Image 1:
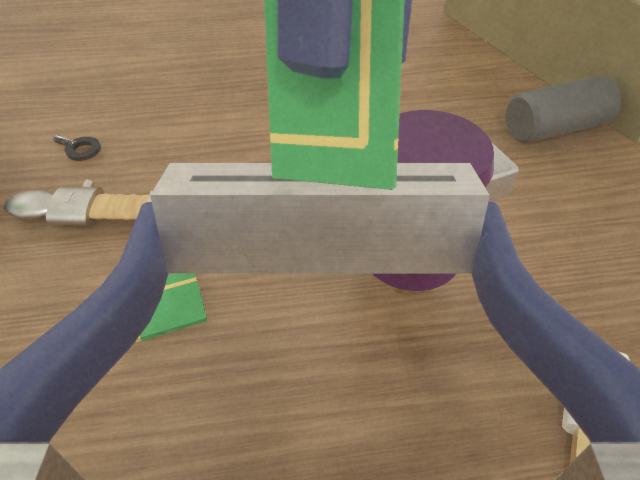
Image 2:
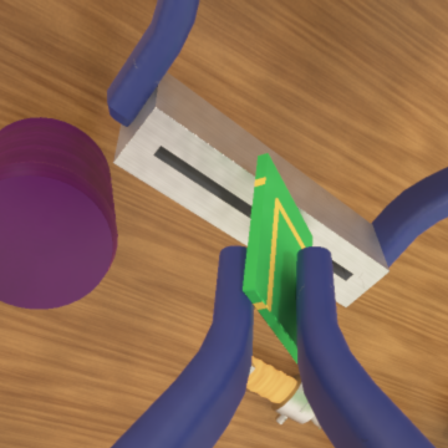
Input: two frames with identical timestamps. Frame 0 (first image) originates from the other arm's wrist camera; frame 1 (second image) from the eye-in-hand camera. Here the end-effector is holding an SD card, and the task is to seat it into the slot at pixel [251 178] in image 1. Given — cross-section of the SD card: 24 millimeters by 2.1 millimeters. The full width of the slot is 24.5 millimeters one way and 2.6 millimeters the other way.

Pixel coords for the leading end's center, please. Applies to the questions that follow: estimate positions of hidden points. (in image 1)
(331, 182)
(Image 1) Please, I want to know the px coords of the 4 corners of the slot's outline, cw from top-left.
(192, 175), (312, 175), (312, 181), (189, 181)
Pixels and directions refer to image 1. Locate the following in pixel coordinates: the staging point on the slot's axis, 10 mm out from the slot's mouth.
(247, 131)
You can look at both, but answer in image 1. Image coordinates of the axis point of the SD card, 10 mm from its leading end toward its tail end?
(331, 127)
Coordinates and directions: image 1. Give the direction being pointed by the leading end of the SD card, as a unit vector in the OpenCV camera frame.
[0.01, 0.94, 0.34]
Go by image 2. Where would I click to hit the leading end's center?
(287, 198)
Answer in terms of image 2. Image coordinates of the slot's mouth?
(312, 252)
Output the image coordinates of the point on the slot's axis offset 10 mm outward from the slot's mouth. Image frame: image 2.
(318, 281)
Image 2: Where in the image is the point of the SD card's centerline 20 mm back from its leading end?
(282, 275)
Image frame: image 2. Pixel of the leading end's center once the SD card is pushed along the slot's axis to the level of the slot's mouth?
(285, 188)
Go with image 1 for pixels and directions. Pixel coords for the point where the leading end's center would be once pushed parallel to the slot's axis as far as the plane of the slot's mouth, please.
(331, 199)
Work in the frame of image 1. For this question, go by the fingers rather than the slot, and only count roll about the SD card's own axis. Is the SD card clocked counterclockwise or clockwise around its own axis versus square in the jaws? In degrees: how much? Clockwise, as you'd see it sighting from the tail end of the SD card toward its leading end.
23° counterclockwise
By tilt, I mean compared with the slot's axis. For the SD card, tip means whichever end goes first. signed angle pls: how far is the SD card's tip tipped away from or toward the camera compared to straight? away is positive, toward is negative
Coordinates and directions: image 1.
-14°
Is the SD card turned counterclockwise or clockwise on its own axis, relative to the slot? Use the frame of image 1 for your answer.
clockwise
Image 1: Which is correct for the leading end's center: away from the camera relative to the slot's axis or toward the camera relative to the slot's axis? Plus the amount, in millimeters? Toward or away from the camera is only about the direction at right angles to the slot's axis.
10 mm toward
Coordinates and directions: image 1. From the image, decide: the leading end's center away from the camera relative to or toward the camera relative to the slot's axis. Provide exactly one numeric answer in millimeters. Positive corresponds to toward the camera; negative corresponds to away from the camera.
10
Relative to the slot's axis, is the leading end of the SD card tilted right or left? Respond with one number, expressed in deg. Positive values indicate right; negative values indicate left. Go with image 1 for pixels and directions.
0
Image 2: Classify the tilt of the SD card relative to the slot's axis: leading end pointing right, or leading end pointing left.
right
